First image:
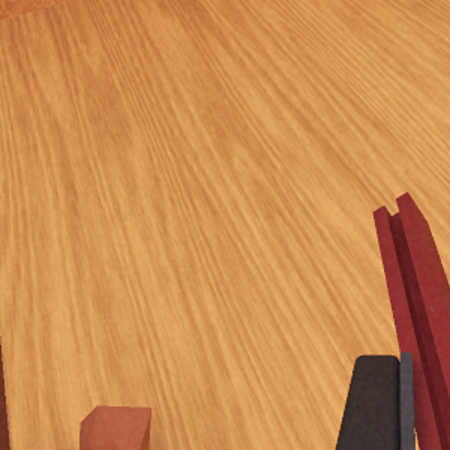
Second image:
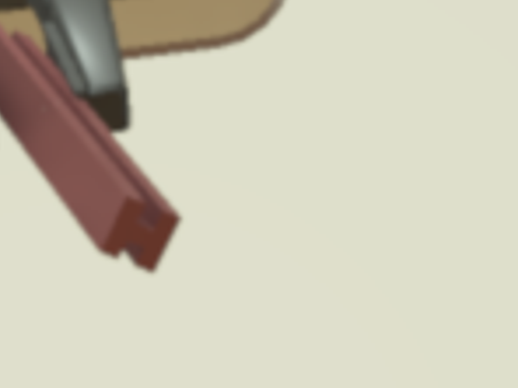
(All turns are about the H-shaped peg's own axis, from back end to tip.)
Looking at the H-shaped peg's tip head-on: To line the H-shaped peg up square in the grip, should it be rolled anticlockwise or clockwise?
anticlockwise
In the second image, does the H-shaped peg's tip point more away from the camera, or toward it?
toward
